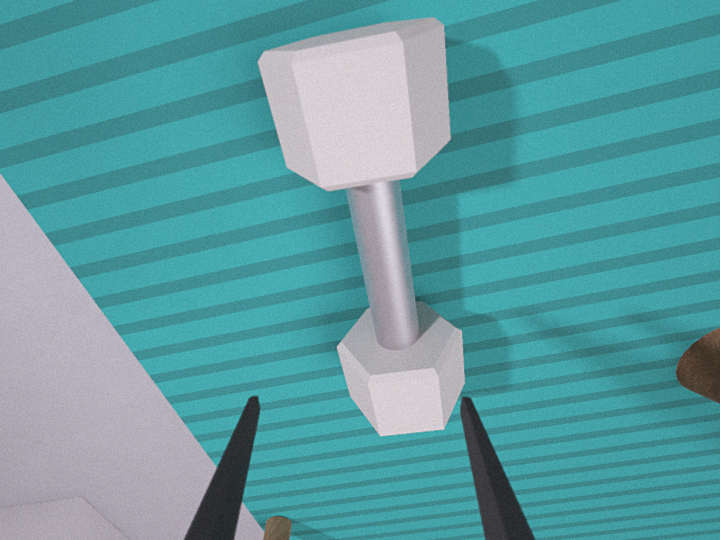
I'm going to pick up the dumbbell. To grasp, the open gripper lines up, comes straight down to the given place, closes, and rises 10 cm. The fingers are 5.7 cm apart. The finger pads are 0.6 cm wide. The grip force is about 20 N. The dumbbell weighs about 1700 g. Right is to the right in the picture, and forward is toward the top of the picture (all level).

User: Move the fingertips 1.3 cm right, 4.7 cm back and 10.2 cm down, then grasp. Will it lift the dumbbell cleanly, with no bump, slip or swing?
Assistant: No.

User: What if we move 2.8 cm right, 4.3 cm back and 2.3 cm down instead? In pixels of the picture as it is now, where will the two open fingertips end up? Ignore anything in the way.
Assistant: [359, 428] and [507, 428]

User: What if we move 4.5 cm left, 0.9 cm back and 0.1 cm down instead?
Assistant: [113, 417] and [305, 417]

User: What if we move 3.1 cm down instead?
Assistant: [277, 328] and [442, 329]

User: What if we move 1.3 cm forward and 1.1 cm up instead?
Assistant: [243, 400] and [476, 400]

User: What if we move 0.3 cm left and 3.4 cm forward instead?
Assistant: [227, 306] and [464, 307]

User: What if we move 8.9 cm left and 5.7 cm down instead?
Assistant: [65, 285] and [209, 285]

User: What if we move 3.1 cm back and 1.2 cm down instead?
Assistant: [277, 433] and [441, 433]

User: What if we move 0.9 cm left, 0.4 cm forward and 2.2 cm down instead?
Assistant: [244, 337] and [421, 338]
